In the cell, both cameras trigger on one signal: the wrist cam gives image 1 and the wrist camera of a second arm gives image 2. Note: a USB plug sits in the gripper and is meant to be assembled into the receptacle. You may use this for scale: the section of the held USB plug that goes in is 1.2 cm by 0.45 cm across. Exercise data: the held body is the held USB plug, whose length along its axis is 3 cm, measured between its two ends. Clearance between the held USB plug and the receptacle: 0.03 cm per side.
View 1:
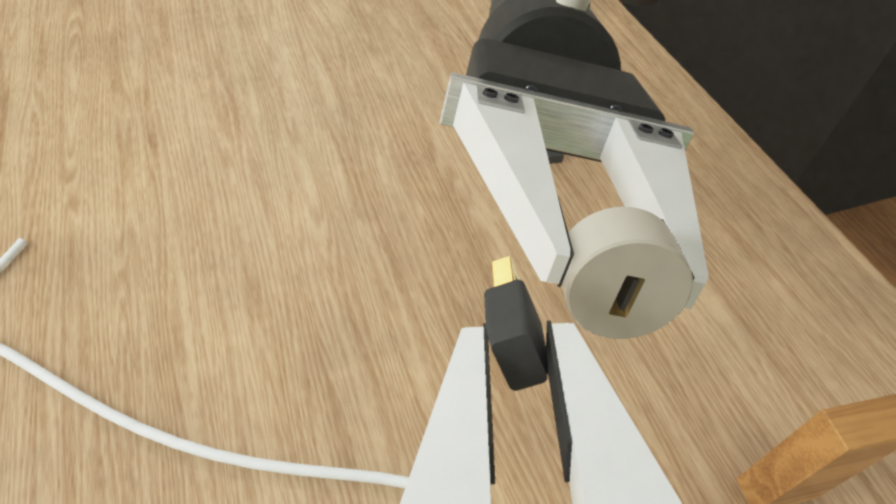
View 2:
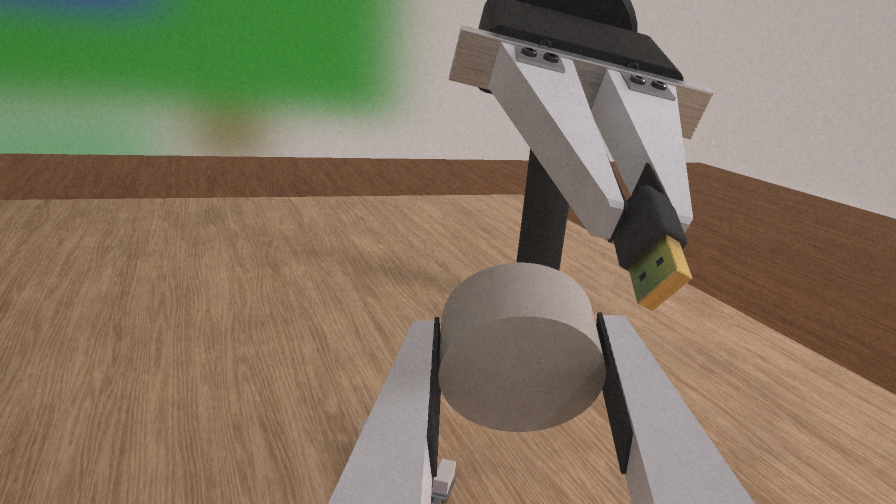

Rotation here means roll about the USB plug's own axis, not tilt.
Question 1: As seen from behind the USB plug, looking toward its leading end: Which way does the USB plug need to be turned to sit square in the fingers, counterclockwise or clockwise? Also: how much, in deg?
19° clockwise

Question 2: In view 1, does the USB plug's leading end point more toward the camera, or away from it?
away
